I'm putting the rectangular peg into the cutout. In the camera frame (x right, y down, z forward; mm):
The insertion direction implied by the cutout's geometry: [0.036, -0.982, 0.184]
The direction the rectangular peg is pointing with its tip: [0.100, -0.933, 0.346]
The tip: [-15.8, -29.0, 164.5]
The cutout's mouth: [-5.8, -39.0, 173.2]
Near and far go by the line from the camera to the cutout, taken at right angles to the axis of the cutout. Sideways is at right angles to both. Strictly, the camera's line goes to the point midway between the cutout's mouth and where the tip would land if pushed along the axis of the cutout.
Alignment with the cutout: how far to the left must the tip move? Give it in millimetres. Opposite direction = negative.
-10.2

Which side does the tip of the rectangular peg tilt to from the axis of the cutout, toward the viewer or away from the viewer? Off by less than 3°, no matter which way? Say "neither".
Away

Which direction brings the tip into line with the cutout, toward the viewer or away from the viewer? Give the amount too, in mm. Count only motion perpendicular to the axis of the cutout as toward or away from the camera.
5.9 mm away

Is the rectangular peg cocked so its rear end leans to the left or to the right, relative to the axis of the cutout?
Left
